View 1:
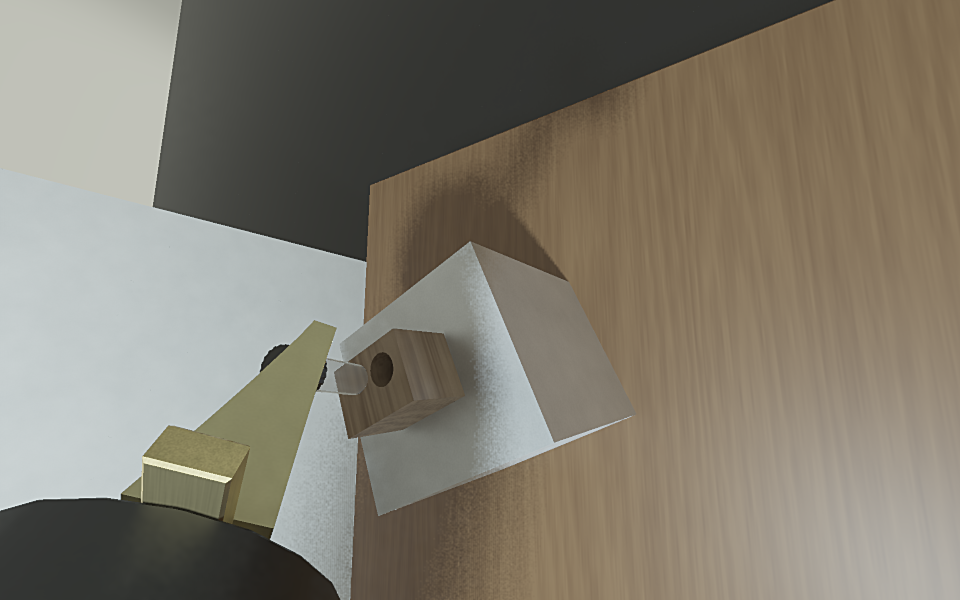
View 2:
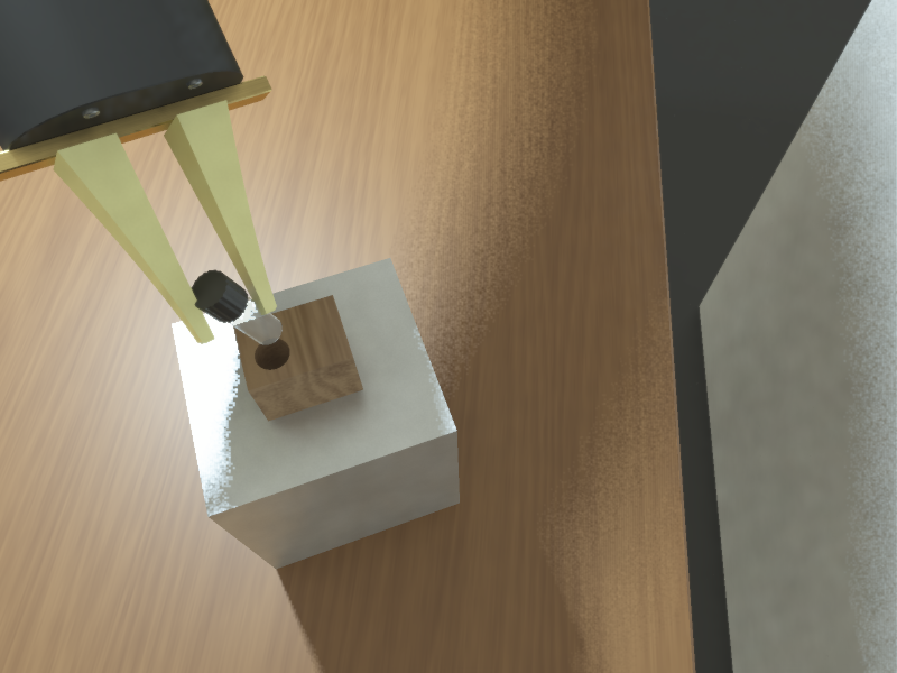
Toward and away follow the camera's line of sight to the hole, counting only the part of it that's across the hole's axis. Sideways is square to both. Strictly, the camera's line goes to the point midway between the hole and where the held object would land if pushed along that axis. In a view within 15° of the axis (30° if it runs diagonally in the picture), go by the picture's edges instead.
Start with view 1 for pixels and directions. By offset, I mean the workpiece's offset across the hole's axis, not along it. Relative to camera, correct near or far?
Near
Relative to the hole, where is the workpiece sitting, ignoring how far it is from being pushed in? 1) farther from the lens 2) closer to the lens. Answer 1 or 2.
1
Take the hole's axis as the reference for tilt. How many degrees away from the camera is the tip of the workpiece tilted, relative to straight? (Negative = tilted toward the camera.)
17°
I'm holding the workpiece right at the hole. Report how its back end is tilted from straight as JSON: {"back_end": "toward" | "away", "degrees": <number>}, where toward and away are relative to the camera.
{"back_end": "toward", "degrees": 17}
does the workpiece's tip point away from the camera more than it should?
yes
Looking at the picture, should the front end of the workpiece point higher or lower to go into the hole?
higher
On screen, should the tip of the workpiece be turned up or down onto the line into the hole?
up
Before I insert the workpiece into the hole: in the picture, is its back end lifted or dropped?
Lifted
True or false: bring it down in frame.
False
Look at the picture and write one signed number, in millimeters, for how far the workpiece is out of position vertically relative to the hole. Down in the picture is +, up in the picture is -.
+4 mm
